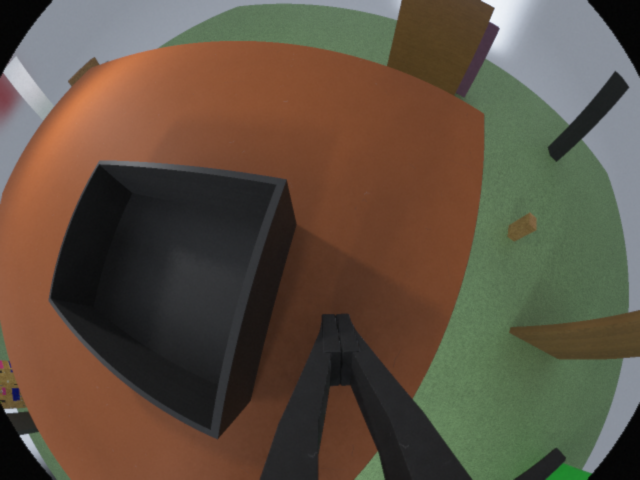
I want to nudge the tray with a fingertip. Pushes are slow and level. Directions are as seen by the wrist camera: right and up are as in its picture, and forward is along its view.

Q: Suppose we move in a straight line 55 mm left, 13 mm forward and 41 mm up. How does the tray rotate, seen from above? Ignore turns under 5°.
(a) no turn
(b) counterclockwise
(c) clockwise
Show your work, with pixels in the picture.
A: The push goes from (335, 329) to (249, 259).
In the picture, it goes mostly left.
The center of mass is at (151, 271). Projected to the push's height, it's at (158, 273).
The push's line passes above the center of mass.
Pushing left, above the center of mass, turns it counterclockwise.
Answer: b
